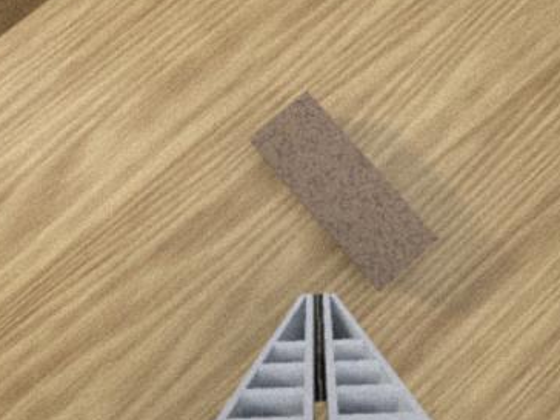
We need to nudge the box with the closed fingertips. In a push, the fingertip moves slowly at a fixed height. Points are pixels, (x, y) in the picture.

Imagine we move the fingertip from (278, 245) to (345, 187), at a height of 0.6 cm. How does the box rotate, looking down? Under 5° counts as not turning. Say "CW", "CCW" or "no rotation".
no rotation
